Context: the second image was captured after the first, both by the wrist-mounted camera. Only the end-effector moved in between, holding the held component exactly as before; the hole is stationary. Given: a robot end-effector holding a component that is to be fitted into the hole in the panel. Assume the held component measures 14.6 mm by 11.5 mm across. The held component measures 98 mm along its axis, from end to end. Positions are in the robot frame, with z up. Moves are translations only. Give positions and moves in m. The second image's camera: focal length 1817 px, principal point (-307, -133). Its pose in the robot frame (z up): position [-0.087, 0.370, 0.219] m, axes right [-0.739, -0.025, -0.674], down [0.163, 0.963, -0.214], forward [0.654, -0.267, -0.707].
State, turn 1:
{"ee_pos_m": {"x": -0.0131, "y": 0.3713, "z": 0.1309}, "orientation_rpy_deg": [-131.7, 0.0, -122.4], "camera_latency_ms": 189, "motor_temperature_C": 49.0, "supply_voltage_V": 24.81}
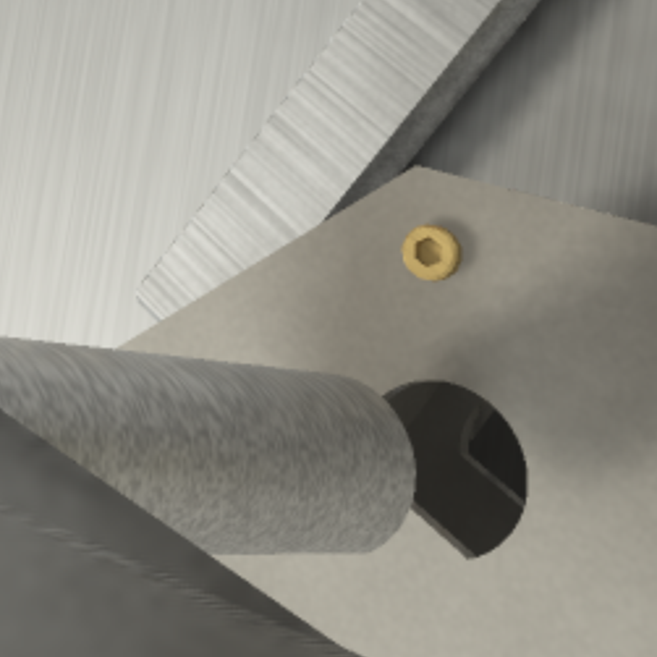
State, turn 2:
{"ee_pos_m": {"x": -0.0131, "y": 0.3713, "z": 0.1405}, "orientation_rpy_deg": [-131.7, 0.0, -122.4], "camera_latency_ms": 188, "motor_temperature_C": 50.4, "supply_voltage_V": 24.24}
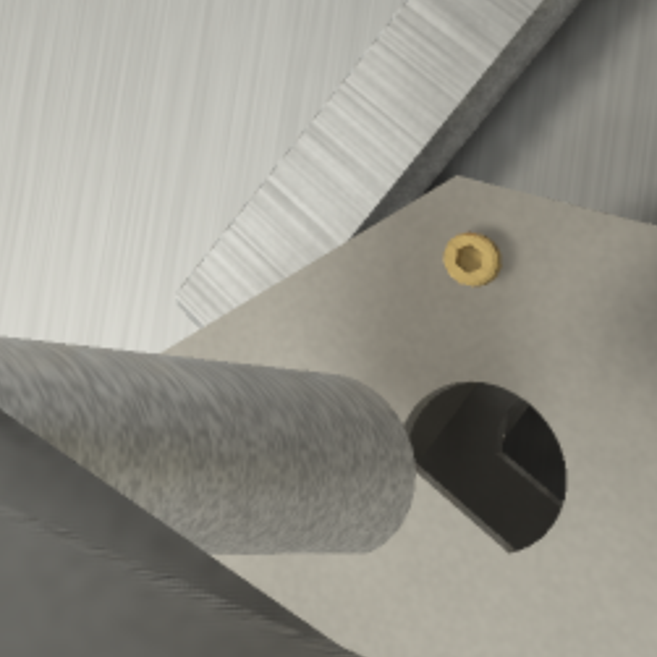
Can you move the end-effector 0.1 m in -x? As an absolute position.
{"x": -0.1131, "y": 0.3713, "z": 0.1405}
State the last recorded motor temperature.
50.4 C
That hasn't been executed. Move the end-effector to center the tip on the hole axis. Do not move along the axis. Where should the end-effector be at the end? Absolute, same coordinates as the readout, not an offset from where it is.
{"x": -0.0175, "y": 0.3717, "z": 0.1405}
